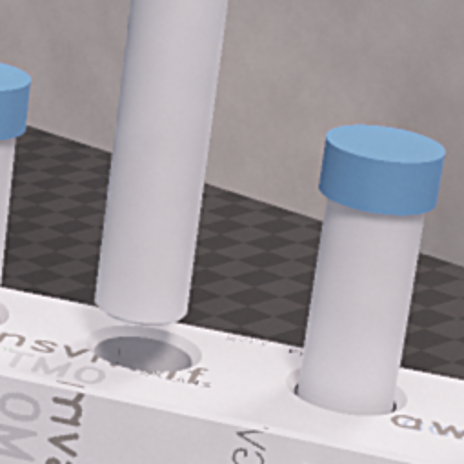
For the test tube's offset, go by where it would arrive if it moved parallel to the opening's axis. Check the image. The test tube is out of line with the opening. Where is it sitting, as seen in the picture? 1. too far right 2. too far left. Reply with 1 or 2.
2
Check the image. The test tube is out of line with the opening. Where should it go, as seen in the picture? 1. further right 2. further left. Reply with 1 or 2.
1
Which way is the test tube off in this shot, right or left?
It's off to the left.
